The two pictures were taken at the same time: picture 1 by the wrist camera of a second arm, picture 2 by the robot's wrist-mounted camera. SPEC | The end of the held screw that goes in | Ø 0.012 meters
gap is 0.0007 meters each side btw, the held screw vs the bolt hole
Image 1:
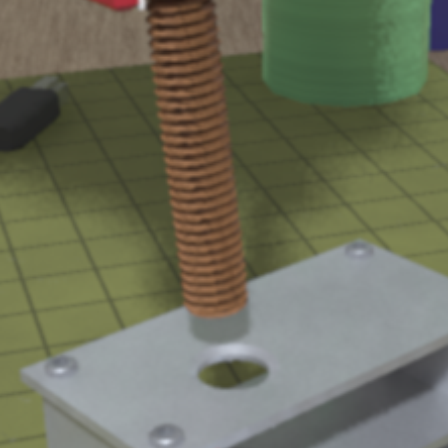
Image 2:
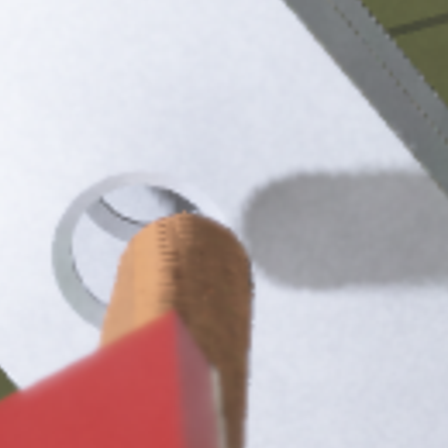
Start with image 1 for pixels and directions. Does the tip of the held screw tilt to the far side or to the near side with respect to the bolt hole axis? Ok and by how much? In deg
1° to the far side
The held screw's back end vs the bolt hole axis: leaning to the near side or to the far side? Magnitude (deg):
1° to the near side
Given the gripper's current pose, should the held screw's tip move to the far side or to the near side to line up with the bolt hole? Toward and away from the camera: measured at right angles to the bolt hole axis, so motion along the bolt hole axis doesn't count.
Near side
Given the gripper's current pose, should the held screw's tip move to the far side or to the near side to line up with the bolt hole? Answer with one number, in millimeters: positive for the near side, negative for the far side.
4
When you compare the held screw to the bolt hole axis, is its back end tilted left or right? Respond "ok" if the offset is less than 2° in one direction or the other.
Left
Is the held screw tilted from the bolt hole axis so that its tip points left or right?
Right
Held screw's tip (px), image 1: (216, 303)
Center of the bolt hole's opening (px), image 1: (233, 366)
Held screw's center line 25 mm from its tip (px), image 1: (201, 177)
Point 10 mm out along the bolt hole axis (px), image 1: (231, 318)
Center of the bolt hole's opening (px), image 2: (143, 257)
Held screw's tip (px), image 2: (186, 276)
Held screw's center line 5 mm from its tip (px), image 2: (183, 295)
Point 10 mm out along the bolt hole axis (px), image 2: (138, 301)
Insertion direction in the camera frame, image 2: [-0.03, -0.39, 0.92]
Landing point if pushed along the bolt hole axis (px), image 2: (189, 230)
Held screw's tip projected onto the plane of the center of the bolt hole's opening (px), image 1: (218, 355)
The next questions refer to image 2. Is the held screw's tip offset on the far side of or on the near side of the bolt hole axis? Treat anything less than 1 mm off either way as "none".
Near side
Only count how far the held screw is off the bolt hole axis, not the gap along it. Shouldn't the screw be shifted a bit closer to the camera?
No
